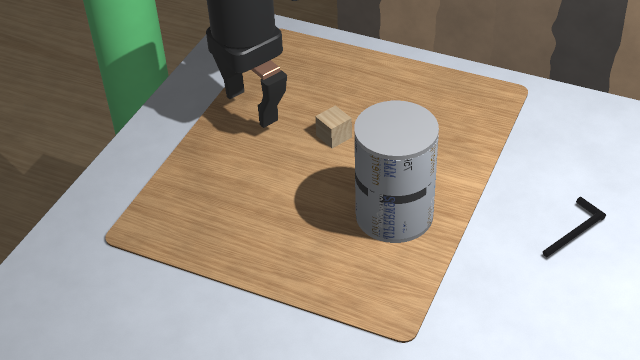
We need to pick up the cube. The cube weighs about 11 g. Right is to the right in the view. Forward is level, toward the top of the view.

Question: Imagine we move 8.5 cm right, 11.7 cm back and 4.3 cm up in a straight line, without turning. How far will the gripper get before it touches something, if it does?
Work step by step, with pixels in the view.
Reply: Path of the gripper's tip: (252, 108) to (332, 151)
Height above the table: 1.7 cm to 6.0 cm
After 12.2 cm, a finger hits the can at (357, 117).
Answer: About 12.2 cm
